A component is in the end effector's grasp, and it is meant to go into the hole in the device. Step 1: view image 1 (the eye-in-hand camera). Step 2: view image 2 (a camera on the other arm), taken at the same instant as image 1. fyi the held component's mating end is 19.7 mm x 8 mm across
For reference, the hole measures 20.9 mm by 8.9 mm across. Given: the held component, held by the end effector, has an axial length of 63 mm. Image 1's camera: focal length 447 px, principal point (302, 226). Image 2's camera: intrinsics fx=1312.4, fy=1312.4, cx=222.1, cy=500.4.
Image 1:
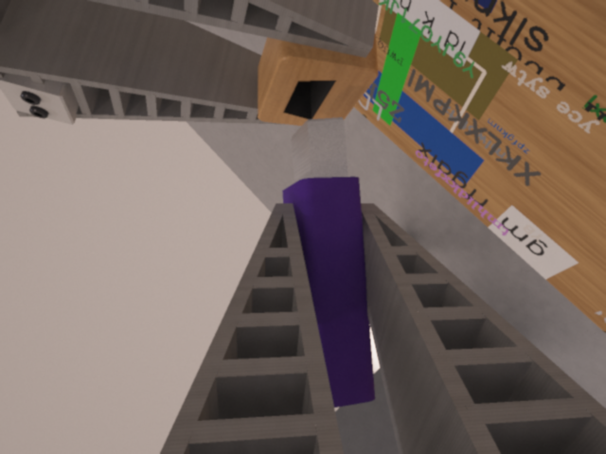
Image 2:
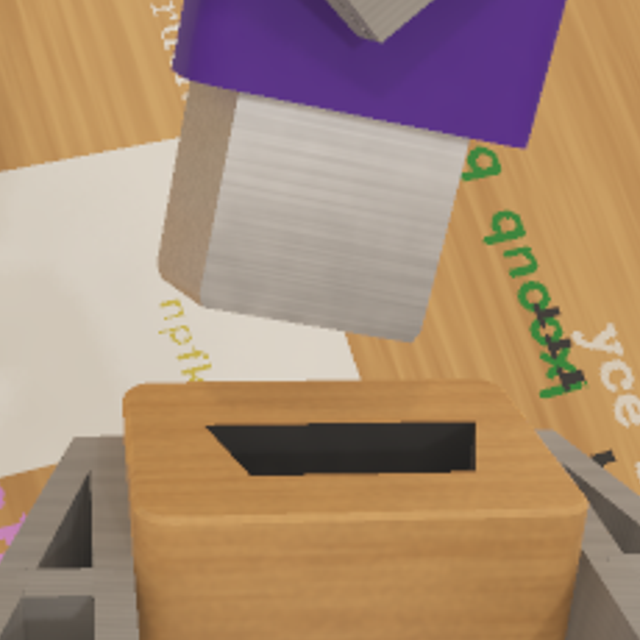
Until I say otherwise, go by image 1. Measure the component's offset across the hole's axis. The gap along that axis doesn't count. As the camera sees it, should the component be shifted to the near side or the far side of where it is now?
the far side

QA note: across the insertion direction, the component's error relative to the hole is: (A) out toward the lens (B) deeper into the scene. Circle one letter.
A

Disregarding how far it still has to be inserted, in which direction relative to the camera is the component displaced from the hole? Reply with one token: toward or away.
toward

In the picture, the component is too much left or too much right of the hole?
Too much right

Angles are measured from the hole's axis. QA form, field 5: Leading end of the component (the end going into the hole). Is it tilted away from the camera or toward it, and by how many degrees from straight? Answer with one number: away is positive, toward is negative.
-12°

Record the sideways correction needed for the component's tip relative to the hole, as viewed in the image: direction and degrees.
Right, 2°
